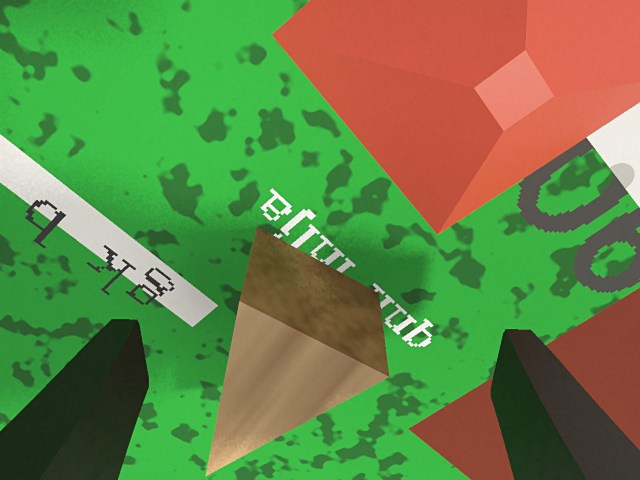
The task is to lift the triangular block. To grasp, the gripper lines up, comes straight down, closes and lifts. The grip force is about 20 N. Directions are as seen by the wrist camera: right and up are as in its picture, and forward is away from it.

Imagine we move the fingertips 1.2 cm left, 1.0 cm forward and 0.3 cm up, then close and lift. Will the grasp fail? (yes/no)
no

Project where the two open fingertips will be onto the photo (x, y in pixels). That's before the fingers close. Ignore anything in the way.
(101, 329) and (425, 337)

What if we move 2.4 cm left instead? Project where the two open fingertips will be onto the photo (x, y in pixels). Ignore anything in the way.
(23, 351) and (375, 360)

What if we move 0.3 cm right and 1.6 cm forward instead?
(181, 337) and (489, 345)

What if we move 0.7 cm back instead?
(133, 358) and (507, 368)

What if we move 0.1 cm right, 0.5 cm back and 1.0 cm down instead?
(140, 410) and (510, 420)

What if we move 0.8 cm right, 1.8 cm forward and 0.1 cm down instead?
(202, 338) and (505, 346)
